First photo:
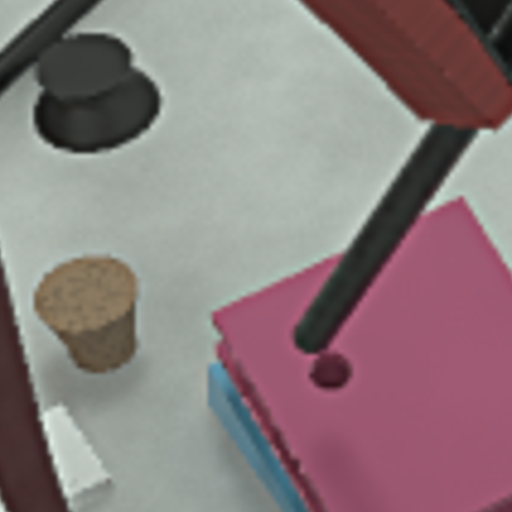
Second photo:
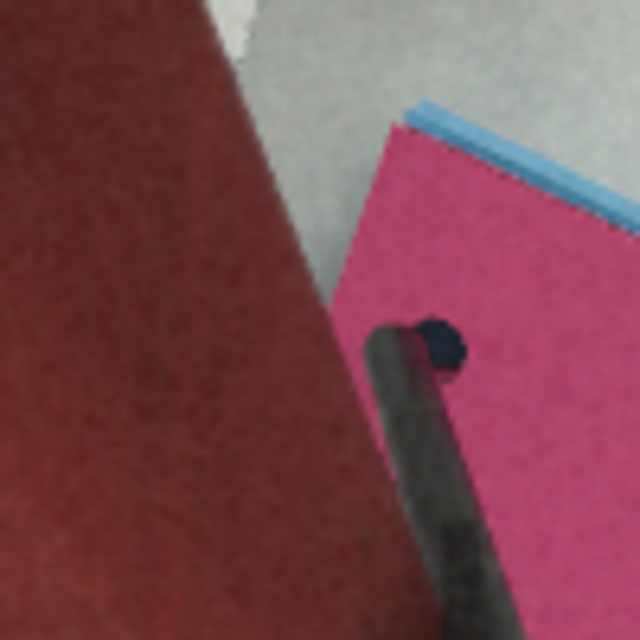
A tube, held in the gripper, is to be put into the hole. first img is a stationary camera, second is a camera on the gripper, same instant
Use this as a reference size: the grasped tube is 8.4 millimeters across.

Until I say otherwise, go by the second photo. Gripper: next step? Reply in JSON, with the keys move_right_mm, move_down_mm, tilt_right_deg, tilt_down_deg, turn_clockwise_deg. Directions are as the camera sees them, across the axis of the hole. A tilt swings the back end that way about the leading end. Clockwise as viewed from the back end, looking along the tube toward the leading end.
{"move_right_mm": 3.4, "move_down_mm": 2.2, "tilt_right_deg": -11, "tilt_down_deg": -12, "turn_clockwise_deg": 0}
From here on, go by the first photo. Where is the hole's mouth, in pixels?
[330, 371]
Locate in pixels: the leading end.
[311, 337]
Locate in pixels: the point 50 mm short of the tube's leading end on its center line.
[382, 233]
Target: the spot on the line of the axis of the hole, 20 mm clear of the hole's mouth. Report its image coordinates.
[330, 333]
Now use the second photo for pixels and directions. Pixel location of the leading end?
[394, 354]
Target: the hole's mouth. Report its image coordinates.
[434, 352]
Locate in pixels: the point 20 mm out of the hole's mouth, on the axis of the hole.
[422, 371]
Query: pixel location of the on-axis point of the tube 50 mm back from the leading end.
[444, 515]
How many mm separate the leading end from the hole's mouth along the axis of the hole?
Can't tell exactly at this size: roughly 0 to 25 mm. A closer look would help.
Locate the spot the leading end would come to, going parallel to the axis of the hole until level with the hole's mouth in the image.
[409, 336]
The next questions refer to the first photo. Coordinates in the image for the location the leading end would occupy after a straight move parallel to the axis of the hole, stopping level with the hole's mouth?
[312, 377]
